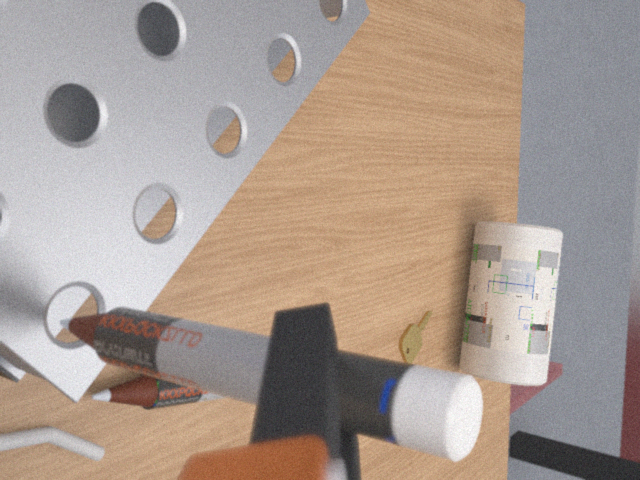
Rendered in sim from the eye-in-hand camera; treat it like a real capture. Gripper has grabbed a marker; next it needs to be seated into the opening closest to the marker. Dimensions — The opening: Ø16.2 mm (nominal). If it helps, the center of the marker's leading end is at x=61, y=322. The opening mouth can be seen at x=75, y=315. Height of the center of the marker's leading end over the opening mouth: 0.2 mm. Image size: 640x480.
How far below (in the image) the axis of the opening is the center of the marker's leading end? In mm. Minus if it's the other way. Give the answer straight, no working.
2.9

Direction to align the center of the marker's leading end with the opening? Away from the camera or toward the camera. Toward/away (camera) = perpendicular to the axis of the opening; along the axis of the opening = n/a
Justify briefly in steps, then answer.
Leading end at x=61, y=322, opening at x=75, y=315
Gap along the axis ≈ 0.2 mm
Pushed straight in, it lands at x=61, y=322
Its miss has a component of 11.3 px toward the camera
Scale that way ≈ 3.14 px/mm
Offset = 11.3 / 3.14 = 3.6 mm
Final answer: away

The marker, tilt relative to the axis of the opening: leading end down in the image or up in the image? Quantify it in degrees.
down, 2°

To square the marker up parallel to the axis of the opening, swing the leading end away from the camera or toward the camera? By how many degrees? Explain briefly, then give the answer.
If it were straight, the marker would be seen about 32° from end-on
It's seen about 35° from end-on
Its back end leans 35 - 32 = 3° away from the camera, so its leading end points toward the camera
Final answer: away, 3°
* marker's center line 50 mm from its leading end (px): x=187, y=352
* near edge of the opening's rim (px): x=51, y=308
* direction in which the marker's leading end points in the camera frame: [-0.82, -0.07, 0.56]
